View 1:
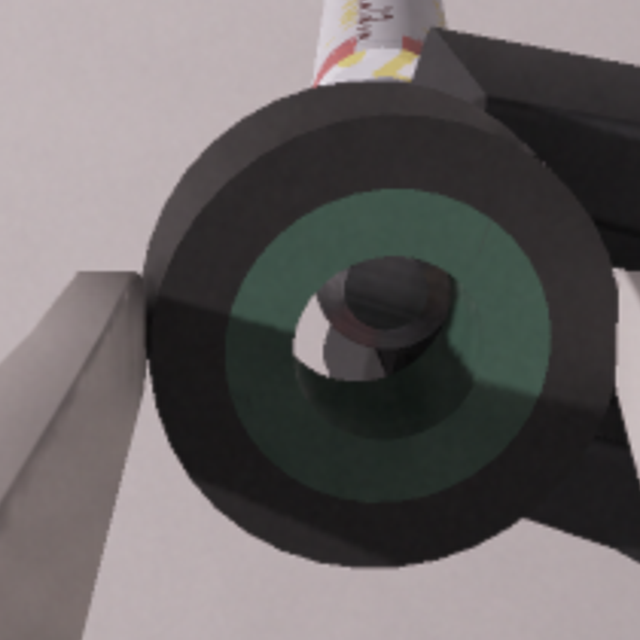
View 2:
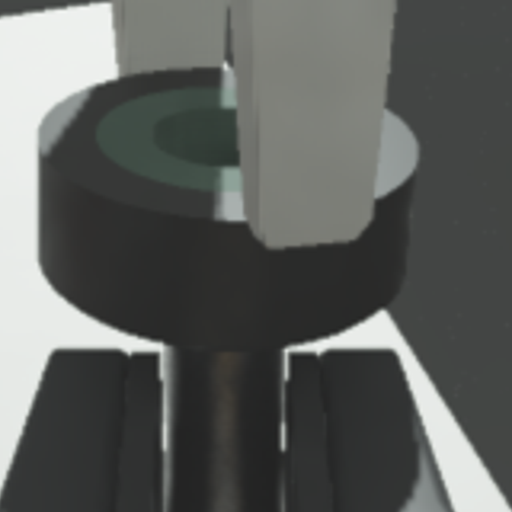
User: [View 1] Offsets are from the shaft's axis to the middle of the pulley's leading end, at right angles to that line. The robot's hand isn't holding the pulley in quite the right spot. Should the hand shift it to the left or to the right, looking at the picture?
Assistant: It should shift it to the right.

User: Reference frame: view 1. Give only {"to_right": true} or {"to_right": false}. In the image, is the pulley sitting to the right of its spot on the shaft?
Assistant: {"to_right": false}

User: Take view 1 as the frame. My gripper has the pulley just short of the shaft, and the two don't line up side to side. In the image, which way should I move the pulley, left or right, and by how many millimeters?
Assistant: Right, 1.5 mm

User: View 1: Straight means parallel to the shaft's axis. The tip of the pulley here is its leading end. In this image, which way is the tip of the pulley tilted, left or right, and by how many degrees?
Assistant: Left, 9 degrees

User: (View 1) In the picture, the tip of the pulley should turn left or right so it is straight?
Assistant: right

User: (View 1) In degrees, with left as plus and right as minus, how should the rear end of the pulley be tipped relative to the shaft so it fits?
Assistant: +9°
